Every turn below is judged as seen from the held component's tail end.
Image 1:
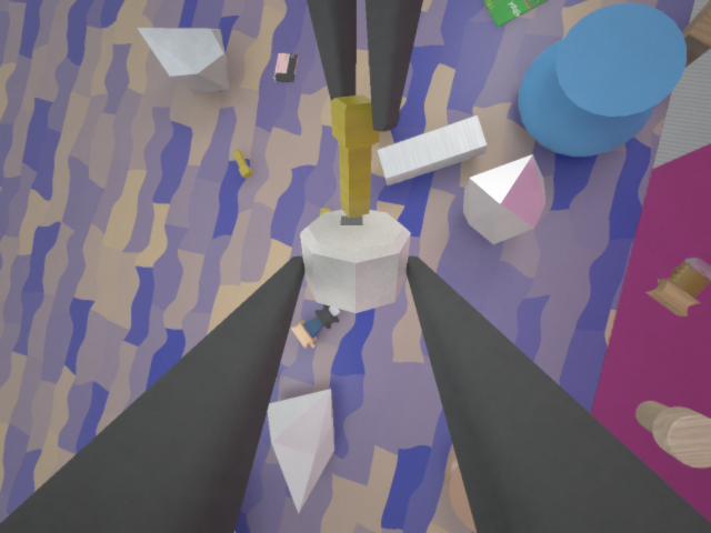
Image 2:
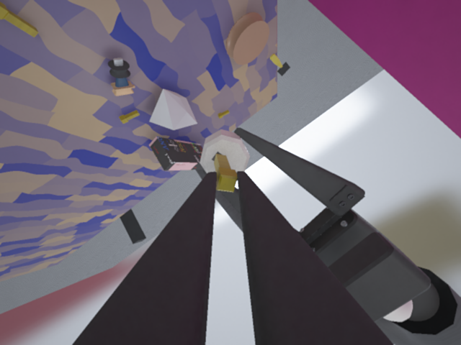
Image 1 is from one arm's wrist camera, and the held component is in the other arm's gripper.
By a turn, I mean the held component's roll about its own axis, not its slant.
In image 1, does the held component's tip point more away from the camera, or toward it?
away

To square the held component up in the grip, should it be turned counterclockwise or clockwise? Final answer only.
counterclockwise
